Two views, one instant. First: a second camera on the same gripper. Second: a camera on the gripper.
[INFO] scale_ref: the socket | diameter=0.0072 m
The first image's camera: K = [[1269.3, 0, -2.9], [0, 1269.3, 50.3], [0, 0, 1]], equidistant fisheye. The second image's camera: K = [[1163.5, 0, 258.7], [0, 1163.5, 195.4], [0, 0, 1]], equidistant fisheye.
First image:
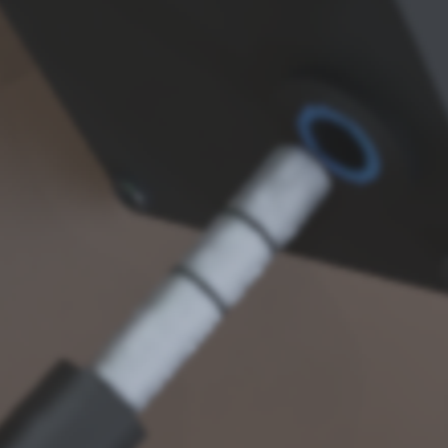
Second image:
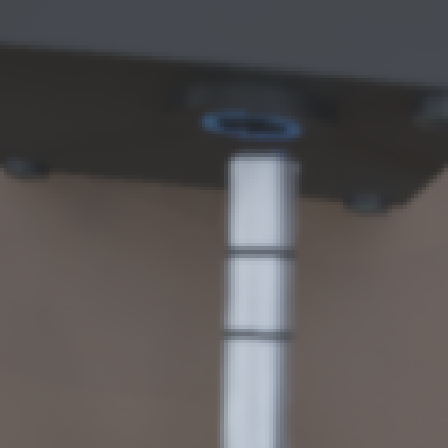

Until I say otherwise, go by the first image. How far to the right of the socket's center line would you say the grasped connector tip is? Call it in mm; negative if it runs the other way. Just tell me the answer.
-1.0
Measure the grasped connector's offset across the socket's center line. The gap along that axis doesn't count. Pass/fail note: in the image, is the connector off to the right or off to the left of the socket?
Off to the left
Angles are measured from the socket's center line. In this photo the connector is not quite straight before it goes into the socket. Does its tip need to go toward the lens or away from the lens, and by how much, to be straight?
Away from the lens, 4°
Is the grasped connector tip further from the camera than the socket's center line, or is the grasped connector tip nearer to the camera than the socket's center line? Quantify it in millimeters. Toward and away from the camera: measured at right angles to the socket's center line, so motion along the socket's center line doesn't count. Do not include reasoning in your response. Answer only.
Further, 3.6 mm
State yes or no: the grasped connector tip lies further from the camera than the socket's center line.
Yes
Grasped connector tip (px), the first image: [308, 163]
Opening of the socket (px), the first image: [338, 144]
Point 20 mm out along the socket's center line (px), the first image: [205, 294]
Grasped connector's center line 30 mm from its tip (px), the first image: [102, 398]
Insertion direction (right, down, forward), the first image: [0.69, -0.62, 0.37]
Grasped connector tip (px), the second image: [264, 153]
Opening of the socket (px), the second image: [252, 126]
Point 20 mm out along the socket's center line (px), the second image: [230, 345]
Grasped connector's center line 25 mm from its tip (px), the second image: [255, 420]
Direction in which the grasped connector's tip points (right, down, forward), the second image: [0.03, -0.99, 0.11]
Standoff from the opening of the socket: 1.7 mm
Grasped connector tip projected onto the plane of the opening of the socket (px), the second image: [266, 135]
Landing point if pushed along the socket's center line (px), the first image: [318, 151]
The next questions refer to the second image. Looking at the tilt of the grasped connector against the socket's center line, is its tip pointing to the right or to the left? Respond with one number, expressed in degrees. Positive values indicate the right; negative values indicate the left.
-4
